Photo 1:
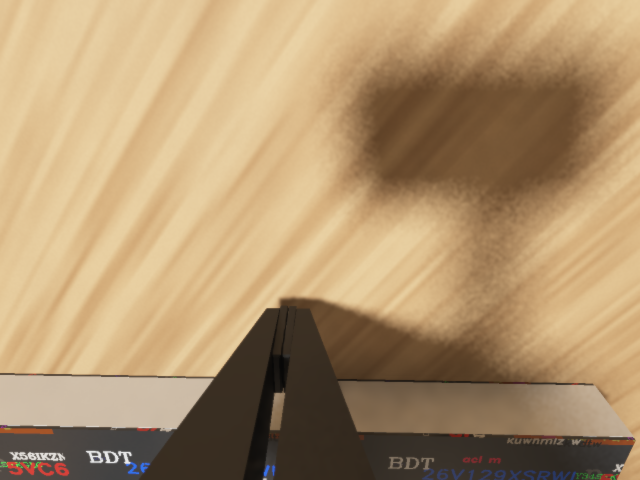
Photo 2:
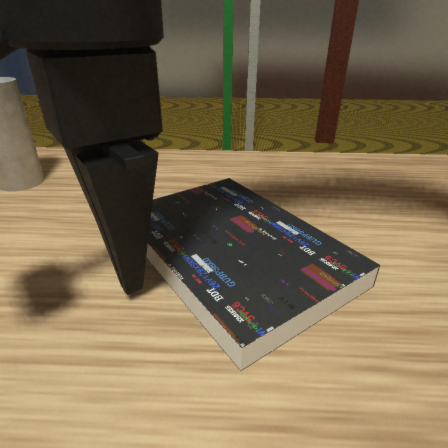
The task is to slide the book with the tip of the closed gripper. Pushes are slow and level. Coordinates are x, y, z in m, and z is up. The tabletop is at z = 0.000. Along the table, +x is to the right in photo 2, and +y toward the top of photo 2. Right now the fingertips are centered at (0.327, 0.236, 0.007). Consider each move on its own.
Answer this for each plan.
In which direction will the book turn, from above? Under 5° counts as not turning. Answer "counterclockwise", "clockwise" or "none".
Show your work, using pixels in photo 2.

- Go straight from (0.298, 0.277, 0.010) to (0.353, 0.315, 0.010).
Center of mass: (233, 244)
Path: (108, 253) to (178, 229)
Looking along the push, its line passes 0.049 m left of the center of mass.
Pushing on the left turns it clockwise.
Answer: clockwise

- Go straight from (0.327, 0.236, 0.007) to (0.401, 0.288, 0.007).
Center of mass: (233, 244)
Path: (132, 288) to (230, 248)
The line of the push goes through the center of mass.
That leaves almost no lever to turn it.
Answer: none

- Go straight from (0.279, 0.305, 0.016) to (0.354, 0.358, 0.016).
Center of mass: (233, 244)
Path: (95, 229) to (184, 202)
Looking along the push, its line passes 0.084 m left of the center of mass.
Pushing on the left turns it clockwise.
Answer: clockwise

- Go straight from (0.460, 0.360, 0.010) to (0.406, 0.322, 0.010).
Center of mass: (233, 244)
Path: (286, 206) to (235, 225)
Looking along the push, its line passes 0.024 m right of the center of mass.
Pushing on the right turns it counterclockwise.
Answer: counterclockwise

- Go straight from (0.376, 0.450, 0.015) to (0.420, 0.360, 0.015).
Center of mass: (233, 244)
Path: (209, 168) to (248, 202)
Looking along the push, its line passes 0.046 m left of the center of mass.
Pushing on the left turns it clockwise.
Answer: clockwise

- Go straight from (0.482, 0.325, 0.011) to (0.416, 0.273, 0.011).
Center of mass: (233, 244)
Path: (314, 222) to (249, 255)
Looking along the push, its line passes 0.022 m left of the center of mass.
Pushing on the left turns it clockwise.
Answer: clockwise
